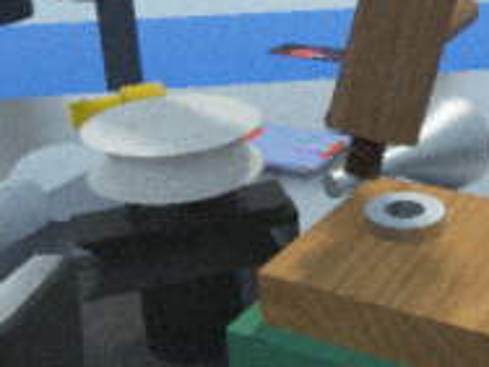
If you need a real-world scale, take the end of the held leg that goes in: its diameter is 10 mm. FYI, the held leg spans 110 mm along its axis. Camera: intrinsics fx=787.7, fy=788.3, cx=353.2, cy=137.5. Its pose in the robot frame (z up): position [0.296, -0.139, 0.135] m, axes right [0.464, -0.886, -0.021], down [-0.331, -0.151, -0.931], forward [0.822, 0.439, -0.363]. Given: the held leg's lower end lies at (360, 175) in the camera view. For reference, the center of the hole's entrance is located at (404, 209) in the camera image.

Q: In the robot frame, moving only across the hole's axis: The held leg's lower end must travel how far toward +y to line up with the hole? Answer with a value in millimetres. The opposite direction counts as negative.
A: -6.7
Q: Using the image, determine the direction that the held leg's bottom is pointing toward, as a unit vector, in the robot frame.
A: [-0.30, 0.15, -0.94]
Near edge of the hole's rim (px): (405, 218)
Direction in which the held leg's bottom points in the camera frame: [-0.25, 0.95, 0.17]
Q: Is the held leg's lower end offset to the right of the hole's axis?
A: No
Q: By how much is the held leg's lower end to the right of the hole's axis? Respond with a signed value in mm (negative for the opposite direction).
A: -11.4
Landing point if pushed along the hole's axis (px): (361, 223)
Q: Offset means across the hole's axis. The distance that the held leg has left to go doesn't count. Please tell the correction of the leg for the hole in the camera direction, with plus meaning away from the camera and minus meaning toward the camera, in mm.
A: +8.0 mm
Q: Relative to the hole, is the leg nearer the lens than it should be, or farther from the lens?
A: Nearer
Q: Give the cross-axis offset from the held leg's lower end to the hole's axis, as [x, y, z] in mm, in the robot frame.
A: [12.2, -6.7, 0.0]
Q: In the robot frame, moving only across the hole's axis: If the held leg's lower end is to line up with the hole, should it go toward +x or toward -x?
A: +x
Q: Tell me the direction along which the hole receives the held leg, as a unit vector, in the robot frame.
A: [0.00, 0.00, -1.00]
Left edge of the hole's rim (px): (384, 209)
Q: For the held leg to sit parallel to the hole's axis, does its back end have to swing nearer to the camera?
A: Yes
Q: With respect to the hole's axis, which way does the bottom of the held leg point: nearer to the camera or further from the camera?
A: Nearer
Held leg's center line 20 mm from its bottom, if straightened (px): (358, 99)
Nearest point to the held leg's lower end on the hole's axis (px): (404, 162)
